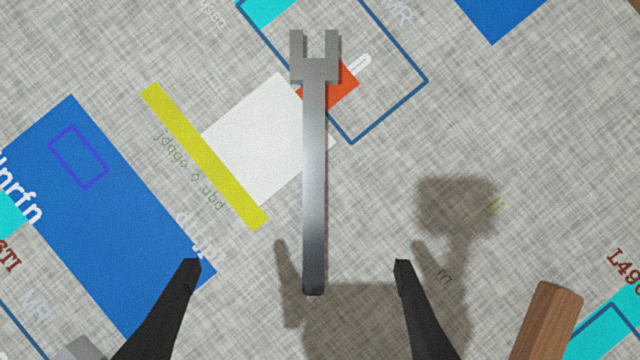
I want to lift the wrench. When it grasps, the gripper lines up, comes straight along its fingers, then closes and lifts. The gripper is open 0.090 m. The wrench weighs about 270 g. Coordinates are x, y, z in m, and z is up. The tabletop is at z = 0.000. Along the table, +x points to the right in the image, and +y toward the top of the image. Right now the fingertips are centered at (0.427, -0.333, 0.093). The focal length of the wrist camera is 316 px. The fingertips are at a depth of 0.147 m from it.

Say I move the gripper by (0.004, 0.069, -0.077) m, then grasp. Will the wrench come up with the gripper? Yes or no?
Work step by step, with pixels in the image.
Open fingertips: (247, 138) and (374, 139)
Their height above the table: 0.016 m
Way in: clear.
Between the pads: nothing. They close 0.005 m short of it.
Answer: No
